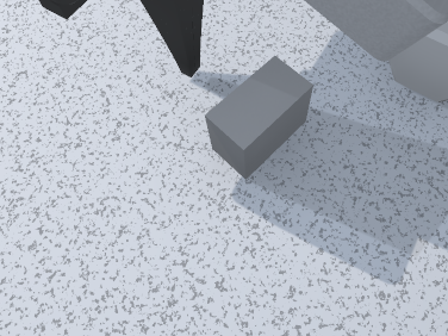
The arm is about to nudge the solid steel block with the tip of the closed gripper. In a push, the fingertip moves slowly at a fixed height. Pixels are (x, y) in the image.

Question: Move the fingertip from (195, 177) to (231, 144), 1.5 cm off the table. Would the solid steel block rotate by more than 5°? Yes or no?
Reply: No
